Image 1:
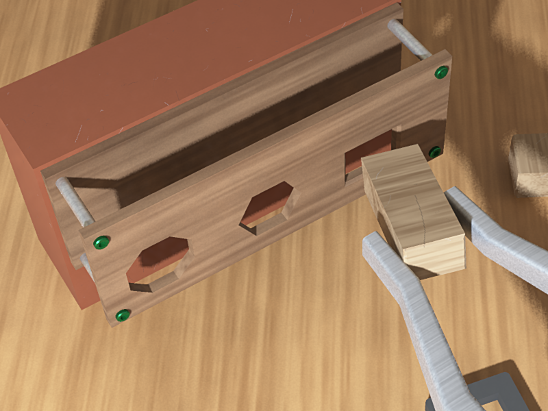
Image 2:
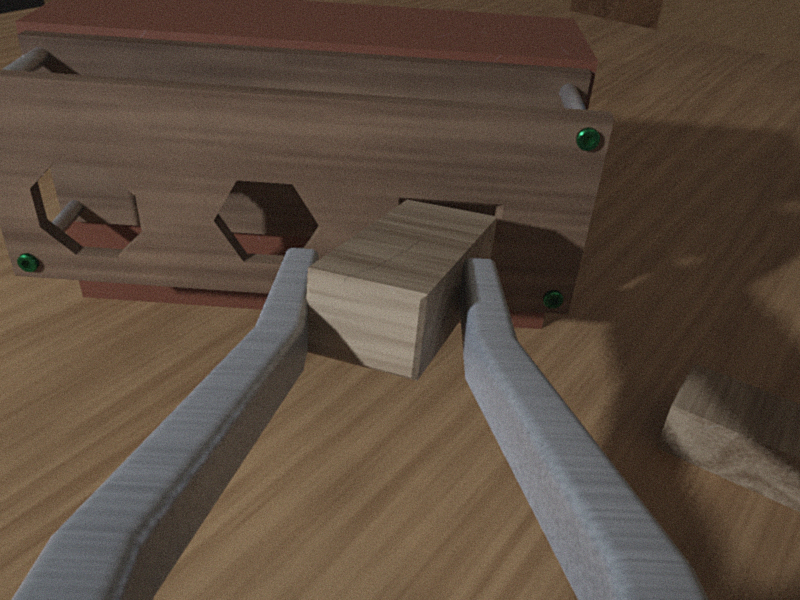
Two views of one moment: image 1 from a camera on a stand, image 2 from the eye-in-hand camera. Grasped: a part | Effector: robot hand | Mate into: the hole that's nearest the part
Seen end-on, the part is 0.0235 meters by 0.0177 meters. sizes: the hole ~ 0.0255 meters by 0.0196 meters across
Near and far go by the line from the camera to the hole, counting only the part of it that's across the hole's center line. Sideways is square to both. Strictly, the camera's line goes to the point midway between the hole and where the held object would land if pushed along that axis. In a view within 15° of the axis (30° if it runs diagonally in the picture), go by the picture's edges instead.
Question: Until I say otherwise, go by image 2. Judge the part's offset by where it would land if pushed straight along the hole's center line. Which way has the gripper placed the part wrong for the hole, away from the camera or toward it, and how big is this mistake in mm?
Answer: Toward the camera, 6.6 mm.
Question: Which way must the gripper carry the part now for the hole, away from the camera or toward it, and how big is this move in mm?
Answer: Away from the camera, 6.6 mm.
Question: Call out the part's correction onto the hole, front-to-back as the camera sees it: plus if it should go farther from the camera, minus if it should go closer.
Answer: +6.6 mm
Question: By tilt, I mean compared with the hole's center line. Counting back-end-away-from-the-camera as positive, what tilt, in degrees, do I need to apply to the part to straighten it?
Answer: 14.5 degrees
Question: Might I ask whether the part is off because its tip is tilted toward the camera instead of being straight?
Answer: No
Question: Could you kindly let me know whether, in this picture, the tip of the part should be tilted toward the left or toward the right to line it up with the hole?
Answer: The tip should be tilted toward the left.
